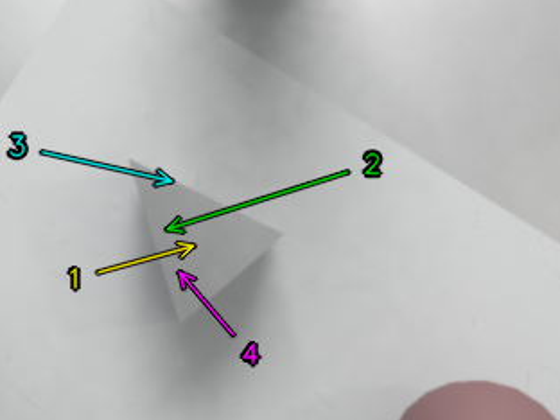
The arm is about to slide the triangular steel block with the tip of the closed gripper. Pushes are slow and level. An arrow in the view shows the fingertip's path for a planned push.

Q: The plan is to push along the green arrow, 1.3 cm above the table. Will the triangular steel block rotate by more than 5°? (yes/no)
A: yes

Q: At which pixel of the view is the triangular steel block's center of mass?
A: [197, 242]

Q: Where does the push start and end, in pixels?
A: From [347, 172] to [167, 229]
